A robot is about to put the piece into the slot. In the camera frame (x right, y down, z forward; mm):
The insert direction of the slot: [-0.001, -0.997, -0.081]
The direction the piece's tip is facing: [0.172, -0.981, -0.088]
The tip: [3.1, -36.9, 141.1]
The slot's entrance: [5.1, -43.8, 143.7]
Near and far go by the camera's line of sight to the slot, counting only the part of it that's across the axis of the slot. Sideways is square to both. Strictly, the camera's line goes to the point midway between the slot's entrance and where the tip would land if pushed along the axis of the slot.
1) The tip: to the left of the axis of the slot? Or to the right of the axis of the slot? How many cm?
0.19 cm left
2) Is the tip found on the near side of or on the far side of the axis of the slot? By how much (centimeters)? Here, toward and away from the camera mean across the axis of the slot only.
0.32 cm to the near side
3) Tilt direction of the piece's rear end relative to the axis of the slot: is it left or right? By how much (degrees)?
10.0° left
